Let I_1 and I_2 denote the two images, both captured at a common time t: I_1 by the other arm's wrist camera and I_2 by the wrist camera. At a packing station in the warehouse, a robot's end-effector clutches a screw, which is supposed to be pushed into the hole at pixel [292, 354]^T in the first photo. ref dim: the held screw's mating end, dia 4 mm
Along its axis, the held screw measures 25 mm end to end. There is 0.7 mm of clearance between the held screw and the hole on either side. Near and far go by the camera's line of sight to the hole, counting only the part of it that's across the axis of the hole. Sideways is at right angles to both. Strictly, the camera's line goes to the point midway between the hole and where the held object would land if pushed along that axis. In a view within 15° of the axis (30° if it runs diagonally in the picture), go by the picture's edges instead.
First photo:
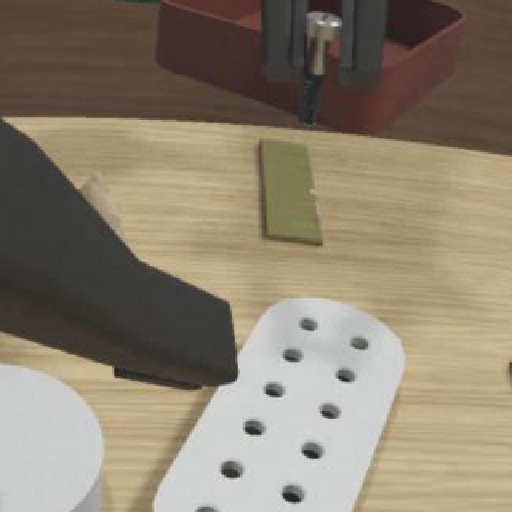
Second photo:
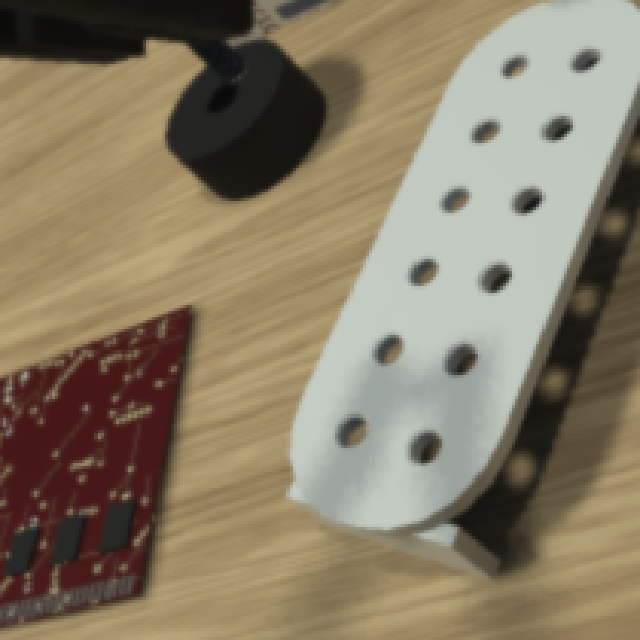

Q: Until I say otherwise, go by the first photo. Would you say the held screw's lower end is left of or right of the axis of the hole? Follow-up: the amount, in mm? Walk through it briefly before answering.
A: Leading end at (306, 121), hole at (292, 354)
Gap along the axis ≈ 67.0 mm
Pushed straight in, it lands at (259, 349)
Its miss has a component of 32.4 px left
Scale that way ≈ 3.77 px/mm
Offset = 32.4 / 3.77 = 8.6 mm
=> 8.6 mm left

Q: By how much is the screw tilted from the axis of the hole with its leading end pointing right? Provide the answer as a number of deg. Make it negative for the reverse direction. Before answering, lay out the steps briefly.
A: Leading end at (306, 121)
20 mm back along its center line: (321, 38)
If it were straight, that would be at (321, 38)
The difference has a component of 0.9 px left
At about 4.89 px/mm, that's 0.9 / 4.89 = 0.2 mm
Its back end leans asin(0.2 / 20) = 1° that way, so its leading end points right
=> +1
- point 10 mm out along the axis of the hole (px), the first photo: (299, 325)
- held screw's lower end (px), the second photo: (235, 72)
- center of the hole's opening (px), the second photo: (460, 358)
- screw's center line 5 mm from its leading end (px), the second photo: (209, 46)
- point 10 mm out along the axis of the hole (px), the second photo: (426, 325)
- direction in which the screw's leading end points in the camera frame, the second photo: [0.62, 0.59, 0.52]
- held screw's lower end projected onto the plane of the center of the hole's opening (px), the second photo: (510, 348)

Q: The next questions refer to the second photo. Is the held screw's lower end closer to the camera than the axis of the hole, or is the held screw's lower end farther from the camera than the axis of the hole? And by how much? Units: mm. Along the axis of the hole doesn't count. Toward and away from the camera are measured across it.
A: 5.8 mm closer

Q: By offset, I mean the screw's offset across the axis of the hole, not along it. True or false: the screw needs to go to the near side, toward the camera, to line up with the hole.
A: False
